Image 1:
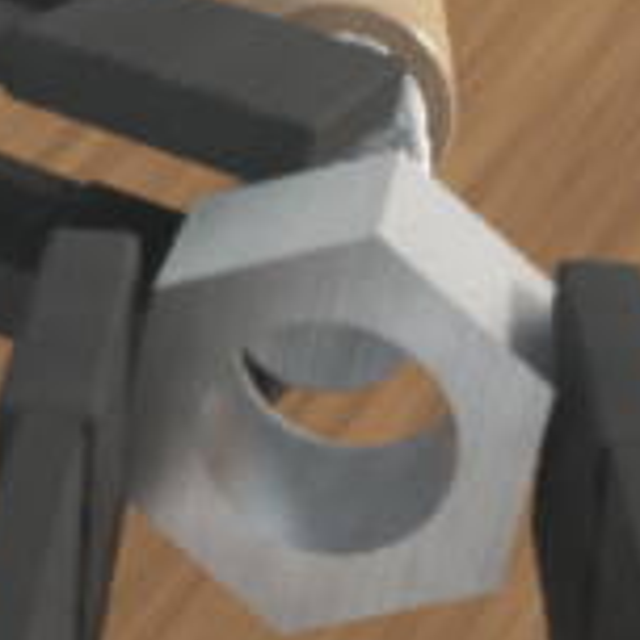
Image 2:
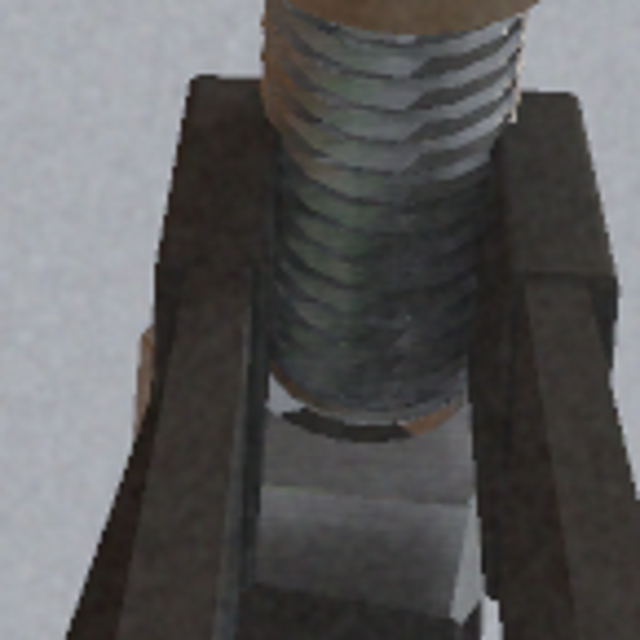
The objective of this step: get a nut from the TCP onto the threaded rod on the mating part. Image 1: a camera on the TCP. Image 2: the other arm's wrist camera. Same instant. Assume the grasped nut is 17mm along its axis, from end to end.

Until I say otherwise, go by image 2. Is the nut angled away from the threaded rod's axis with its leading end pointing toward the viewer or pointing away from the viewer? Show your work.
Leading end at (357, 351)
10 mm back along its center line: (345, 435)
If it were straight, that would be at (352, 425)
The difference has a component of 11.5 px toward the viewer
At about 9.38 px/mm, that's 11.5 / 9.38 = 1.2 mm
Its tail end leans asin(1.2 / 10) = 7° that way, so its leading end points away from the viewer
=> away
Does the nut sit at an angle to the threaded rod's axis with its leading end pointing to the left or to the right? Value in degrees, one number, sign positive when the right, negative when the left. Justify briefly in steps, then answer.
Leading end at (357, 351)
10 mm back along its center line: (345, 435)
If it were straight, that would be at (352, 425)
The difference has a component of 5.9 px to the left
At about 11.43 px/mm, that's 5.9 / 11.43 = 0.5 mm
Its tail end leans asin(0.5 / 10) = 3° that way, so its leading end points to the right
=> 3
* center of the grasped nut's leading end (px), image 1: (355, 338)
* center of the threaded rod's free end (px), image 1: (332, 298)
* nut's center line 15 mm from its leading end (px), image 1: (331, 427)
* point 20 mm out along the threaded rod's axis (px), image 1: (330, 406)
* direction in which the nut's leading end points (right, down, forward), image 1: [0.13, -0.27, 0.96]
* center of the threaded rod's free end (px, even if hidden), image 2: (371, 334)
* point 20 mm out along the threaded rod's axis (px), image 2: (360, 482)
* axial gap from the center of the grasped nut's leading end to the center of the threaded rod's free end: 5.0 mm
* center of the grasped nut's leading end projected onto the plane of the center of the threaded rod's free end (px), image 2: (360, 312)
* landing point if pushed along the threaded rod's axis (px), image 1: (355, 312)
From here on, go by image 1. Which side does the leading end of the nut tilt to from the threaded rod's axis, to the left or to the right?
right
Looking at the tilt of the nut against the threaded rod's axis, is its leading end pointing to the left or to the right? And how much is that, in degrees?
right, 7°
